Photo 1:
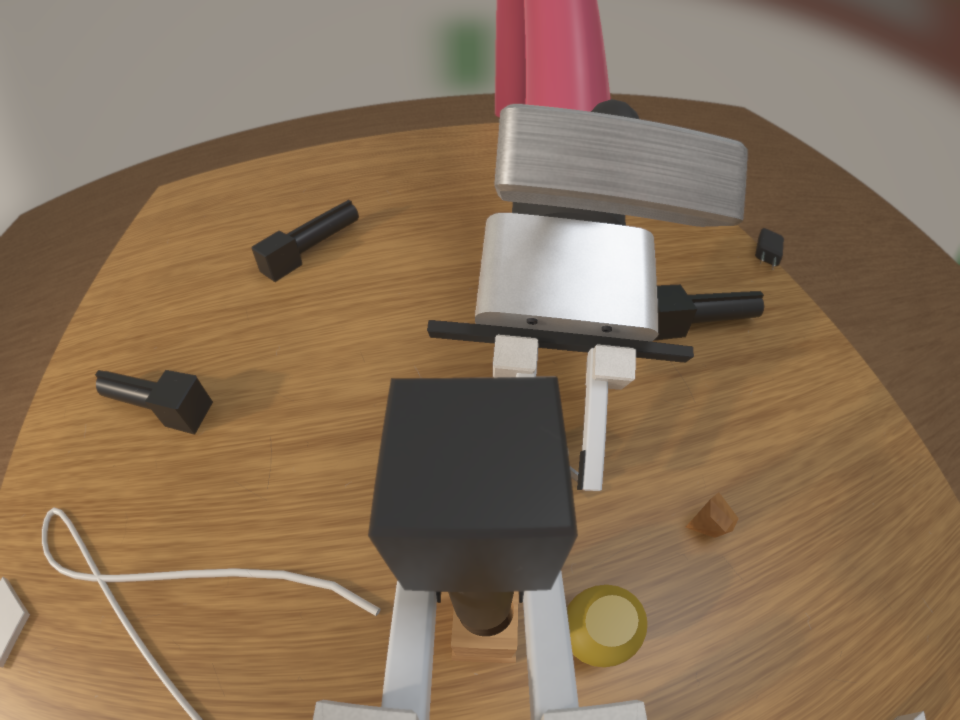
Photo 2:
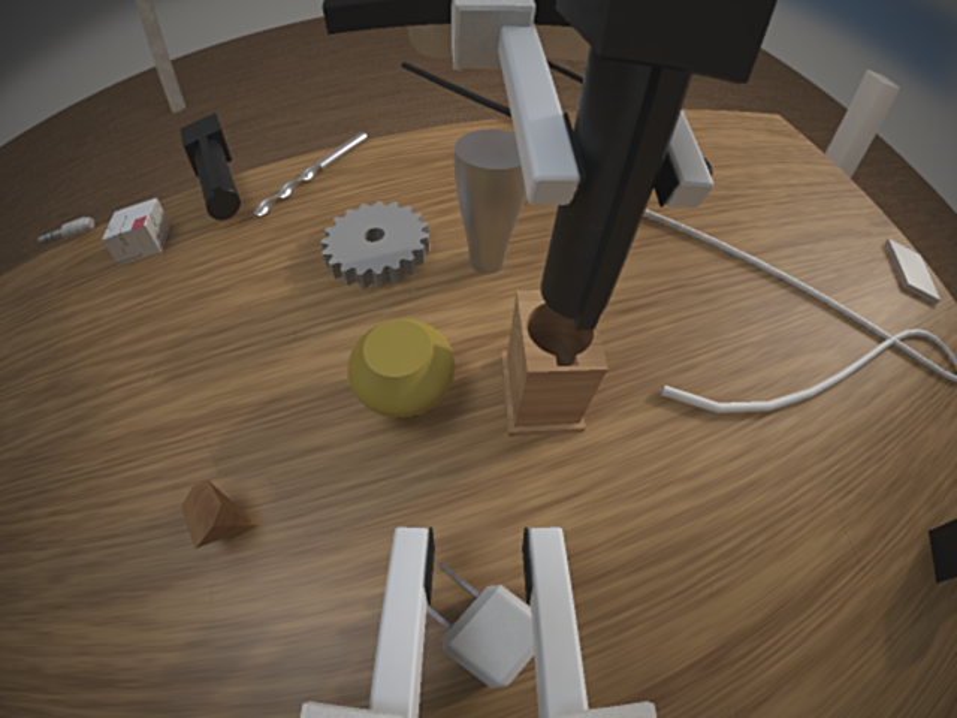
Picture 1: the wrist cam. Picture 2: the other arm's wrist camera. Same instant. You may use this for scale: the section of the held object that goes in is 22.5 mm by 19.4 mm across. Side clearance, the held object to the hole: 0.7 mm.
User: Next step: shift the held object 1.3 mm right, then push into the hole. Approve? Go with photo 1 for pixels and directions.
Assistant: Not yet. Twist the held object 3 degrees clockwise, as seen from its top. Then make that move, and push it straight in.
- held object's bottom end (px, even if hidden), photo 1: (482, 602)
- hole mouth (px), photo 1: (485, 610)
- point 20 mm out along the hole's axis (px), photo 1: (486, 598)
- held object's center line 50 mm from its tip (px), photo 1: (479, 559)
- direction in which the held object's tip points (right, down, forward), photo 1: [0.02, 0.68, 0.73]
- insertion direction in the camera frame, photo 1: [0.01, 0.68, 0.74]
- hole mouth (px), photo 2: (560, 328)
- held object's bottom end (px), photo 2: (574, 293)
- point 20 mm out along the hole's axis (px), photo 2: (573, 283)
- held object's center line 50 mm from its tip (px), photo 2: (621, 136)
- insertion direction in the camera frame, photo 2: [-0.03, 0.54, 0.84]
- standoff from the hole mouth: 15.5 mm
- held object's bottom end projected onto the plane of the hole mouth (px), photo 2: (564, 326)
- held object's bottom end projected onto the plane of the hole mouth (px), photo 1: (482, 611)
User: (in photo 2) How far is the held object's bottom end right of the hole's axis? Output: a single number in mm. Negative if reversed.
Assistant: 1.0
